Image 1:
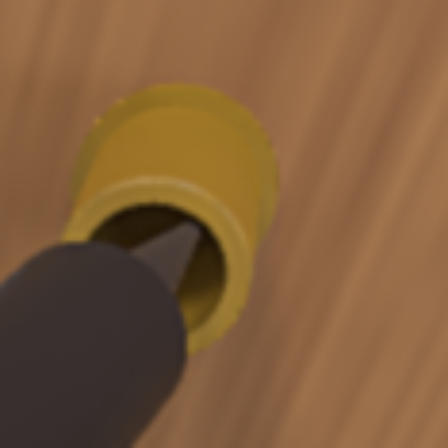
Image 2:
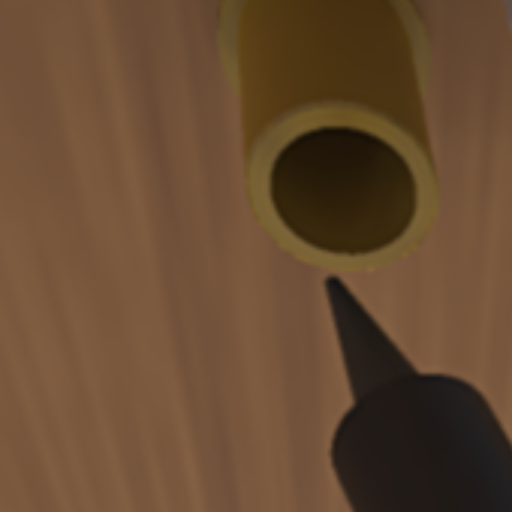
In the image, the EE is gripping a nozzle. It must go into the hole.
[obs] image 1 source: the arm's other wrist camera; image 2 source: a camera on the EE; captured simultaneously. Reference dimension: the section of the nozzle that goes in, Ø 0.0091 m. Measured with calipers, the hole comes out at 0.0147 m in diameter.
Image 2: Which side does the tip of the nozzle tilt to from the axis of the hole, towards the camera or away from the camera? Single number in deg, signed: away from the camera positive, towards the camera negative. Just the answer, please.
3
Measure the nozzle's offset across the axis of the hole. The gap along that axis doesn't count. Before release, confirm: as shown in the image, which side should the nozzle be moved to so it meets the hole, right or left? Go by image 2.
Right
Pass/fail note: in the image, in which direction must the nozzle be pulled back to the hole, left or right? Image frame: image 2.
Right
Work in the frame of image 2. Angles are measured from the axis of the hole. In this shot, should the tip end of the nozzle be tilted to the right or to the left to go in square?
It should be tilted to the right.
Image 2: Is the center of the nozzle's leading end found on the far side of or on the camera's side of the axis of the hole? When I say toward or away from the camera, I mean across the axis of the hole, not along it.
far side
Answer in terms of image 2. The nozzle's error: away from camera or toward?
Away from the camera.
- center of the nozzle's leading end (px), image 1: (189, 233)
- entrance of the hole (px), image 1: (151, 274)
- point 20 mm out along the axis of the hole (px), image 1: (130, 358)
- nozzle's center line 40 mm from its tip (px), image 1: (20, 412)
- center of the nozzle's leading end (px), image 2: (332, 282)
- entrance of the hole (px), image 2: (345, 194)
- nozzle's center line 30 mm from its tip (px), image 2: (430, 472)
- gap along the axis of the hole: 5.1 mm
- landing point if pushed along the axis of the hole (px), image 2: (329, 251)
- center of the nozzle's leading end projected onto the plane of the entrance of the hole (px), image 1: (193, 214)
